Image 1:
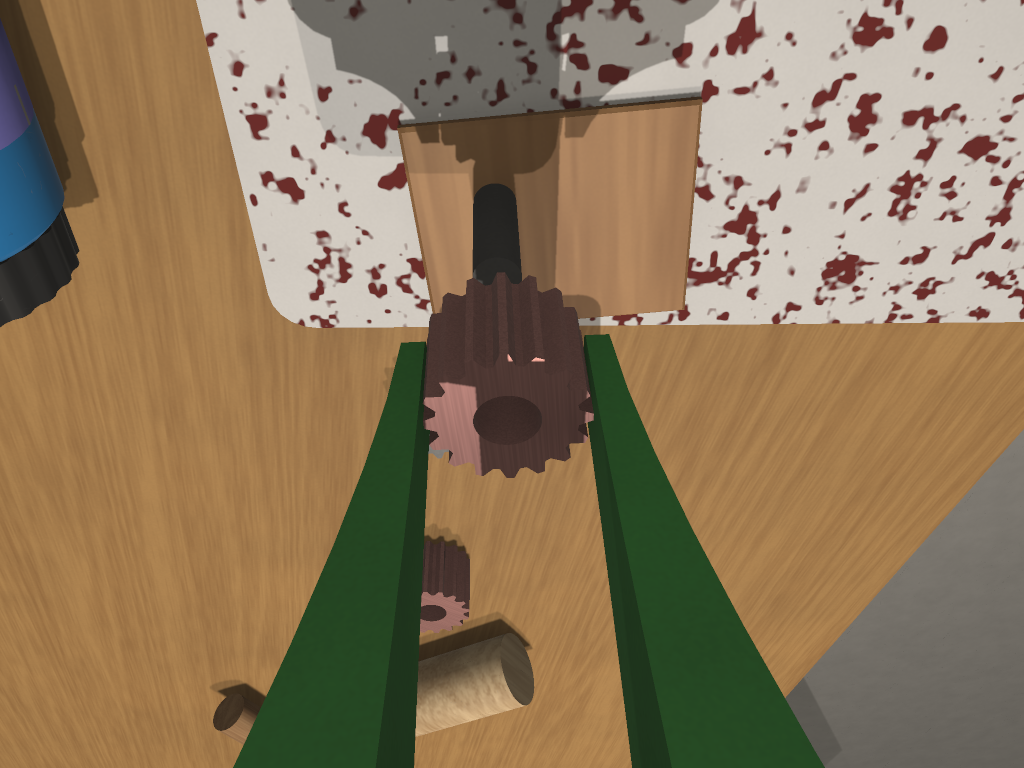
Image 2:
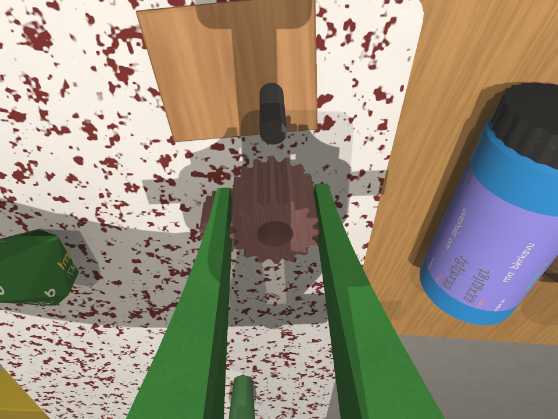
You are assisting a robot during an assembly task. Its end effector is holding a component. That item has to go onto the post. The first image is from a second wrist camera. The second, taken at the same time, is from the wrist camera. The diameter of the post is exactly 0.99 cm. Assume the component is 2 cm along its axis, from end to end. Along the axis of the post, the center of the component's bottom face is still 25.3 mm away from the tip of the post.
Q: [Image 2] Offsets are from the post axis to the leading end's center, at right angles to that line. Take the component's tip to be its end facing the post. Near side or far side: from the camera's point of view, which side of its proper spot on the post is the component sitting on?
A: Far side
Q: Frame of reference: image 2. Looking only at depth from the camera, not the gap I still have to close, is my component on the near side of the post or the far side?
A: It's on the far side.
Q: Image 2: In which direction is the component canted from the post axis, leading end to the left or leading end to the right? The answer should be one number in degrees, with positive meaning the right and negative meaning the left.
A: 0
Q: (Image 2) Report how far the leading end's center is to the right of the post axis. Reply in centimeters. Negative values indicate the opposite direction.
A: -0.1
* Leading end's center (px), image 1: (504, 336)
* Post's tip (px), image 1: (497, 278)
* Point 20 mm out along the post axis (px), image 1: (499, 342)
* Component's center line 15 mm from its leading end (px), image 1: (506, 397)
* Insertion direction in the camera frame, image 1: [-0.03, -0.67, 0.74]
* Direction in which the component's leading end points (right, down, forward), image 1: [-0.03, -0.67, 0.74]
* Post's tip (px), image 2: (273, 132)
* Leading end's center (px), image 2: (273, 189)
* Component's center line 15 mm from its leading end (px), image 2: (274, 221)
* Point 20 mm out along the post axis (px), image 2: (275, 165)
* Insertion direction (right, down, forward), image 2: [-0.03, -0.67, 0.74]
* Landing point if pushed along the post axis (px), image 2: (271, 145)
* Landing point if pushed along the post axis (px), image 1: (501, 255)
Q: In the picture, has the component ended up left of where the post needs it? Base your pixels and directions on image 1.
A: No
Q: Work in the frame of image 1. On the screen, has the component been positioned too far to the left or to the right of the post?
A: It has been positioned too far to the right.
